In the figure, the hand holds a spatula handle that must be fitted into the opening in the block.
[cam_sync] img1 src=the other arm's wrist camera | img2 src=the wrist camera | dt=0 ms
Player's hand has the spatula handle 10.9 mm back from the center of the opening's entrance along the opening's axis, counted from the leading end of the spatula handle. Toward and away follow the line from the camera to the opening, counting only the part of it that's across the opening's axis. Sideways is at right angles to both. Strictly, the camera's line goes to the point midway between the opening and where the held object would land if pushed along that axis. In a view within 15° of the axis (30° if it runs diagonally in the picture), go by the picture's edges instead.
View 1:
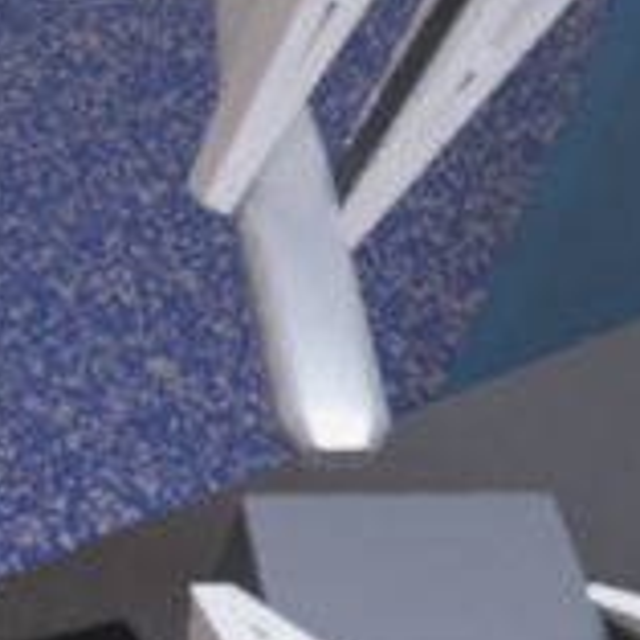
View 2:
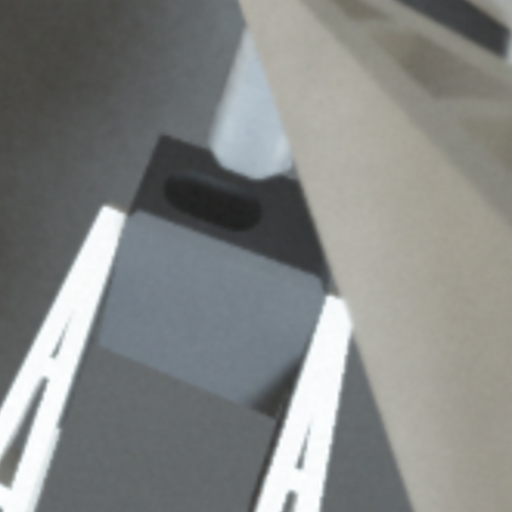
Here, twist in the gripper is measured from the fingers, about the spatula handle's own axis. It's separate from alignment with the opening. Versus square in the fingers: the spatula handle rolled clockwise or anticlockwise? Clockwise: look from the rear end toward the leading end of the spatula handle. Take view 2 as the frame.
clockwise
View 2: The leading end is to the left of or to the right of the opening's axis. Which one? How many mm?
right, 2.9 mm
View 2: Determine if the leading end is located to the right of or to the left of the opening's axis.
right
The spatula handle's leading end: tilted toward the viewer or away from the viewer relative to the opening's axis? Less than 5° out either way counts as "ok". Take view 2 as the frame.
ok
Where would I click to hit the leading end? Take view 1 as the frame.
(336, 456)
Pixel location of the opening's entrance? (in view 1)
(329, 538)
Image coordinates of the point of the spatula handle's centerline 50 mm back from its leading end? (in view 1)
(273, 158)
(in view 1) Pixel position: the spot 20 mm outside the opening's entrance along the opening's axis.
(292, 398)
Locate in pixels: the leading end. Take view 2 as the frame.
(242, 164)
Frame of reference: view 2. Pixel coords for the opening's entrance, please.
(212, 200)
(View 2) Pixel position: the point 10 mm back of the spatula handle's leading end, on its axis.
(258, 121)
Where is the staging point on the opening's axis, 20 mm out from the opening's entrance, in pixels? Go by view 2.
(236, 115)
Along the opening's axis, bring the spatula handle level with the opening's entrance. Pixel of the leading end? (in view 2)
(229, 209)
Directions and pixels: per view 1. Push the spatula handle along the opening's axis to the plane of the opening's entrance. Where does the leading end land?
(358, 534)
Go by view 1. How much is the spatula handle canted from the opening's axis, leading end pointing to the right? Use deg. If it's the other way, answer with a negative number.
-3
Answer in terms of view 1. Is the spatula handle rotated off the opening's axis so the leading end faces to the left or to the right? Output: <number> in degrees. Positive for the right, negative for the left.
-3
